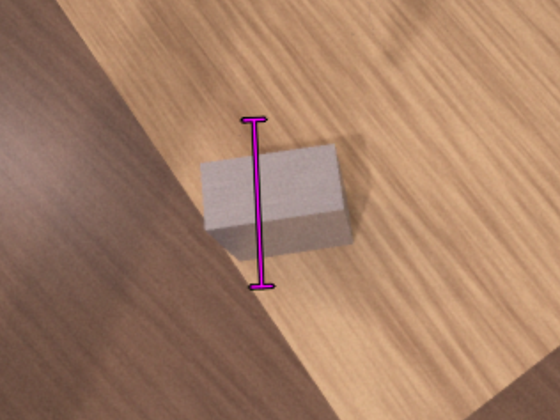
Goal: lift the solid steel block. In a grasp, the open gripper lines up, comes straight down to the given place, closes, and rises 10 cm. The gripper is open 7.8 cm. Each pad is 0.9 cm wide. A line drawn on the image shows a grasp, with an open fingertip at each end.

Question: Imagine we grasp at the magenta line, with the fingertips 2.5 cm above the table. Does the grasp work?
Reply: Yes
